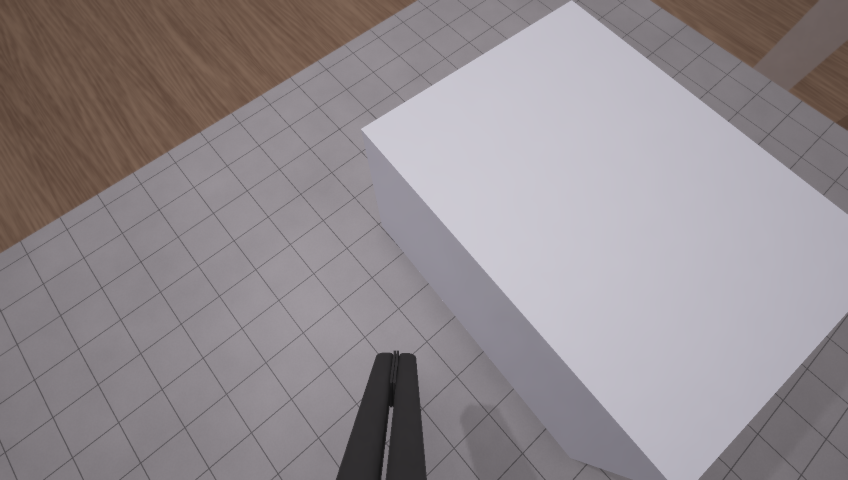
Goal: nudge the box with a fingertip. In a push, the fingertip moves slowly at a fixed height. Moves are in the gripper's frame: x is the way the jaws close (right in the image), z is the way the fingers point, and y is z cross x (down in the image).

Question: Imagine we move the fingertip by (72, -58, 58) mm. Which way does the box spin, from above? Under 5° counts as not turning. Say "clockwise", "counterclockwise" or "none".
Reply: clockwise
